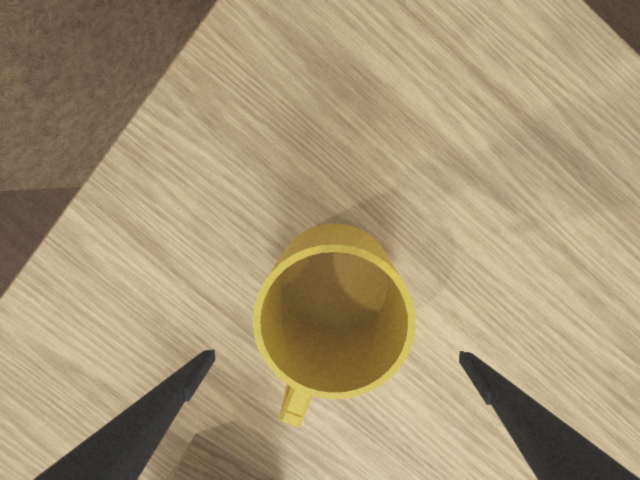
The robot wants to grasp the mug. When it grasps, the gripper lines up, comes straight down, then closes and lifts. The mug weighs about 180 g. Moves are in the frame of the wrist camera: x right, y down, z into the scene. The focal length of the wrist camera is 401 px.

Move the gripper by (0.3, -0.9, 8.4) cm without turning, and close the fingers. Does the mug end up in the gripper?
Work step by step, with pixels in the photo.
Open fingertips: (257, 296) and (412, 297)
Their height above the table: 3.3 cm
Way in: clear.
The fingers overlap it by 4.2 cm from their tips.
Width at the pads: 7.5 cm
Once gripped, the pads press on it head-on.
Weight: about 180 g
Center of mass: (330, 305), 0.5 cm horizontally from the middle of where it's gripped
The pads can hold that.
Answer: Yes.
